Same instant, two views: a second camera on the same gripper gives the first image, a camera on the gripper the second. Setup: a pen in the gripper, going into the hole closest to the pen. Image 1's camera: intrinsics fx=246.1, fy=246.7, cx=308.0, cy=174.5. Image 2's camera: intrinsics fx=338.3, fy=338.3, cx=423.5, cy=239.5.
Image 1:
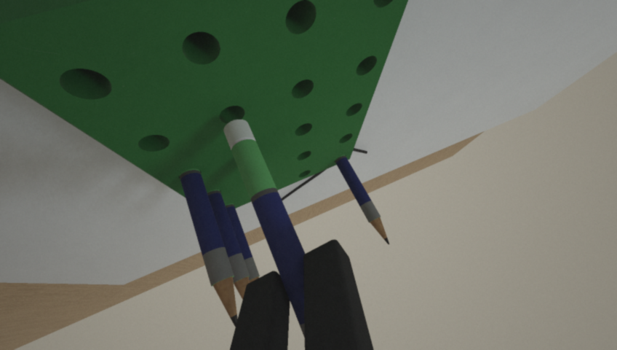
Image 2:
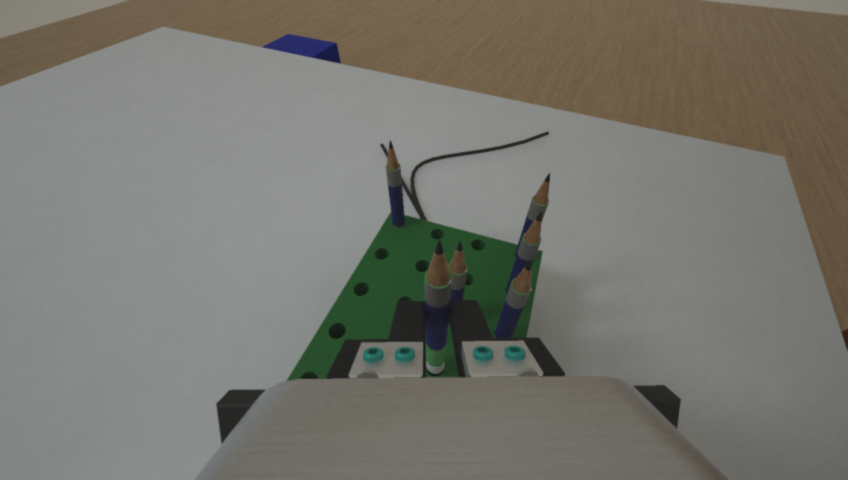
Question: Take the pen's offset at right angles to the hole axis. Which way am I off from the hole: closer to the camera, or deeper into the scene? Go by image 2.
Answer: Closer to the camera.
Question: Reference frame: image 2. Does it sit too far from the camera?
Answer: No.
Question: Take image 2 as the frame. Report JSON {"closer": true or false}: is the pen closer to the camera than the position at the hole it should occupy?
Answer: {"closer": true}
